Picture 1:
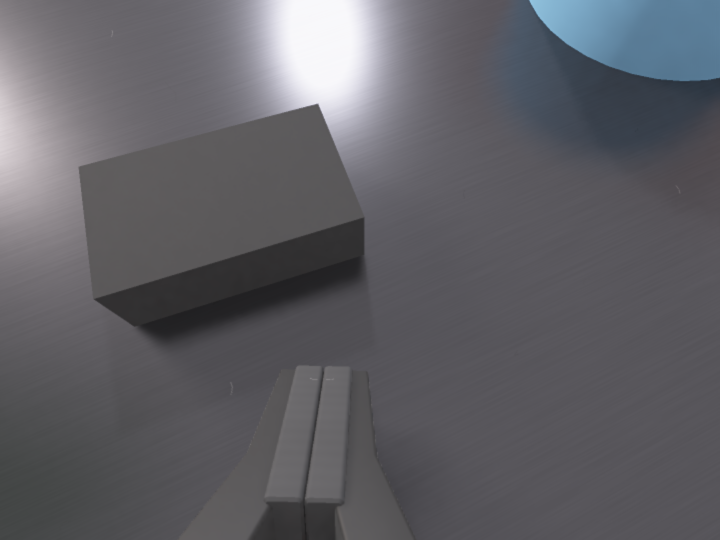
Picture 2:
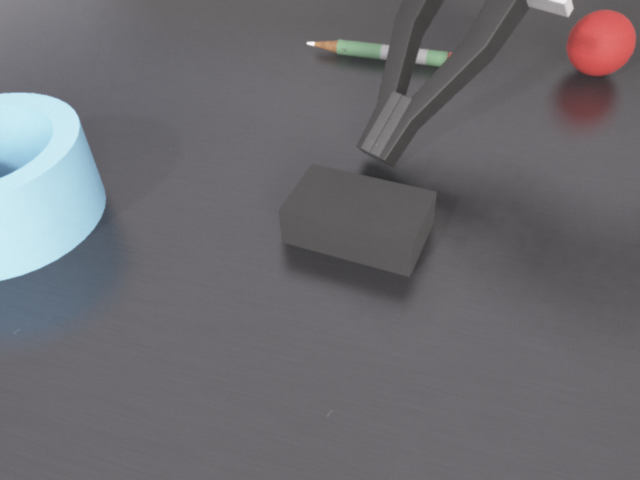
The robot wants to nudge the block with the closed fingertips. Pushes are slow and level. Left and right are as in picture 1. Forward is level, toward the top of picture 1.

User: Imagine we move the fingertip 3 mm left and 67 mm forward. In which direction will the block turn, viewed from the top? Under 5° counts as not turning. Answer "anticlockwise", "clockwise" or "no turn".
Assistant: anticlockwise
